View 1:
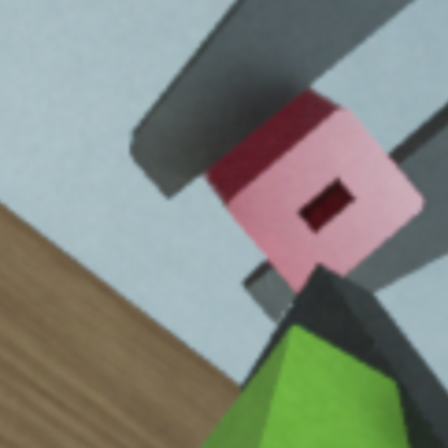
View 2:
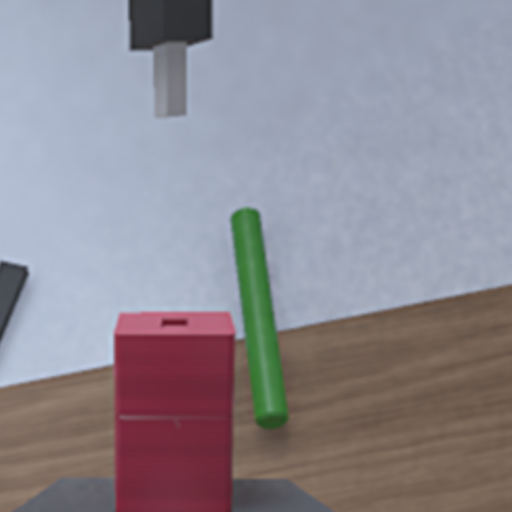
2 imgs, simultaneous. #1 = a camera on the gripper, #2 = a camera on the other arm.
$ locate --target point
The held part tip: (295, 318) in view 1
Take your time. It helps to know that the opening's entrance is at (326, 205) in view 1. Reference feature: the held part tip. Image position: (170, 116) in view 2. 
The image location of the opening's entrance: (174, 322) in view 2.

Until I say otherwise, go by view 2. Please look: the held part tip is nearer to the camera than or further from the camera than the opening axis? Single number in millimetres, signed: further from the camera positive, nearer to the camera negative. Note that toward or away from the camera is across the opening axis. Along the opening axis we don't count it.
6.8
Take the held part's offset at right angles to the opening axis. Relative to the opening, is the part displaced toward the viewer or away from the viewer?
Away from the viewer
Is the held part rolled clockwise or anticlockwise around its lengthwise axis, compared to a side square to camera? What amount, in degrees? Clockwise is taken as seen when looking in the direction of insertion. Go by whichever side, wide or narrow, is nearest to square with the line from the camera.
19° anticlockwise
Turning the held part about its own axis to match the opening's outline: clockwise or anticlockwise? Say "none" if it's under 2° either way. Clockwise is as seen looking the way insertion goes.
clockwise
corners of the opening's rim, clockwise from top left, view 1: (295, 212), (337, 176), (356, 199), (314, 234)
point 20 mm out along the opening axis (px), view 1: (378, 255)
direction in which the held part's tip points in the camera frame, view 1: [-0.18, -0.17, 0.97]
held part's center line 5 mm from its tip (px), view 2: (169, 55)
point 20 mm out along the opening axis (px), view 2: (176, 74)
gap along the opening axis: 16.8 mm
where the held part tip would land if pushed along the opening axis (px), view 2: (169, 310)
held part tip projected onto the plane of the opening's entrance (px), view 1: (260, 269)
